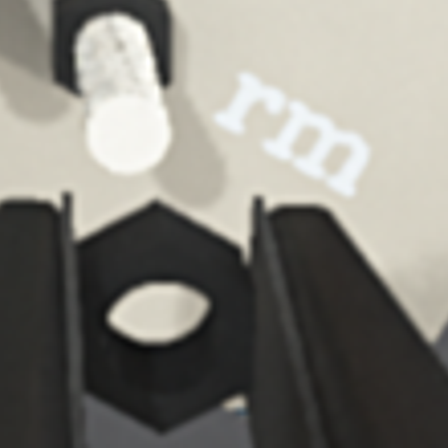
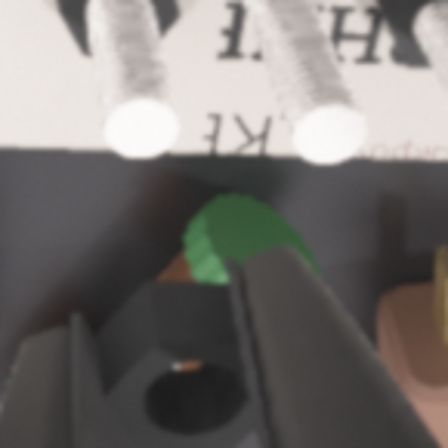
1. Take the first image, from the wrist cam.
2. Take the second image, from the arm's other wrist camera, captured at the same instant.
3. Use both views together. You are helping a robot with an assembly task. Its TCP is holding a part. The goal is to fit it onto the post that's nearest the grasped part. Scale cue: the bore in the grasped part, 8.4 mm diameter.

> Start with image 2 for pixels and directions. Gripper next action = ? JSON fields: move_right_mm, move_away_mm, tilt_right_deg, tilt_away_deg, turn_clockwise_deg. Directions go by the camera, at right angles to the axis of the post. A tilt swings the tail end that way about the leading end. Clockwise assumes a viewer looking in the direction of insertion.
{"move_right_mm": 0.0, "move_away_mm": -0.1, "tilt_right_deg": 0, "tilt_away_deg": 0, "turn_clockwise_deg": 0}

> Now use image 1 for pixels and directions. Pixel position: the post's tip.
(127,135)

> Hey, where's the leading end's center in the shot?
(154,288)

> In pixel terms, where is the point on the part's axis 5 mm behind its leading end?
(161,325)

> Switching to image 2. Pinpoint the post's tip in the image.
(142,129)

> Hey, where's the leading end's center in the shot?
(181,333)

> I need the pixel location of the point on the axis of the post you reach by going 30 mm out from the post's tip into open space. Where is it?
(186,360)

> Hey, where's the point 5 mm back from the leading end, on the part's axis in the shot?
(191,381)

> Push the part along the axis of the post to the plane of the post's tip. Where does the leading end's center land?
(142,130)

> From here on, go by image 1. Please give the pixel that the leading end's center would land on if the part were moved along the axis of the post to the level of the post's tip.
(127,134)
